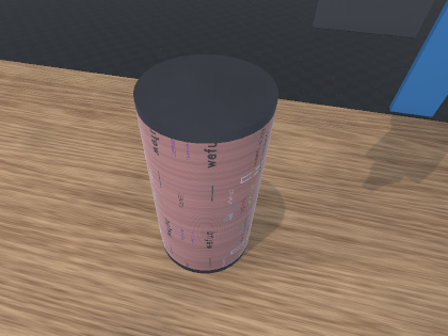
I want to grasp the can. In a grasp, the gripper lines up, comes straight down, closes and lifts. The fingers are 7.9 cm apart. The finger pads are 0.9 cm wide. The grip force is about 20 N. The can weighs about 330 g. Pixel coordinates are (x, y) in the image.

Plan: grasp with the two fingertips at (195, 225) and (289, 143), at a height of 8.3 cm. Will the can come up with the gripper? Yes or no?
No
